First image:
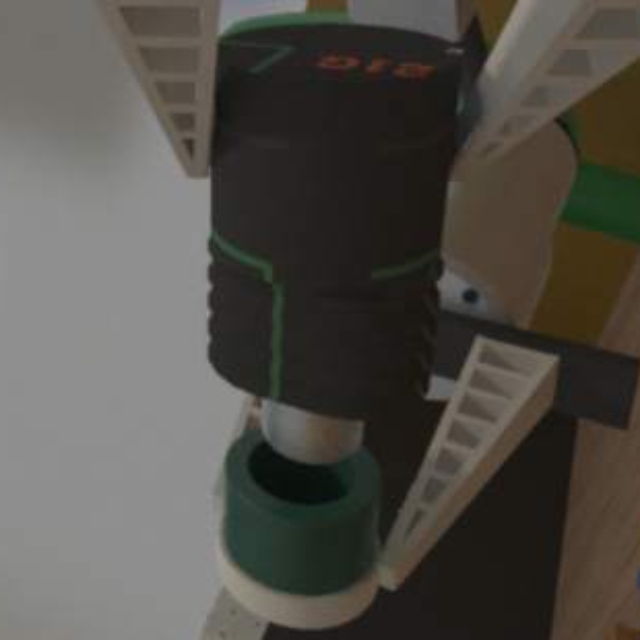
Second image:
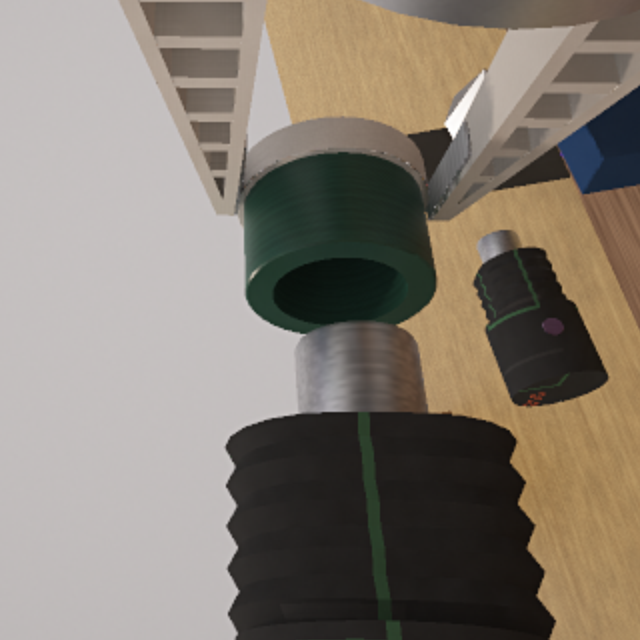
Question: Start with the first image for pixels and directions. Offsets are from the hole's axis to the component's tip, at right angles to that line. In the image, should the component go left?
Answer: Yes
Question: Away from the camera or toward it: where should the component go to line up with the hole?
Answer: Away from it
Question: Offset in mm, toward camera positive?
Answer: 1.4 mm
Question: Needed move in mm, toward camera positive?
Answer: -1.4 mm
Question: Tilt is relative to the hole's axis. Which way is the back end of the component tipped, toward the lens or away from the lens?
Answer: Toward the lens
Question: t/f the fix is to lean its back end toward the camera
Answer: false
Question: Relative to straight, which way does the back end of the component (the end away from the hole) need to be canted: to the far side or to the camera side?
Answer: Far side
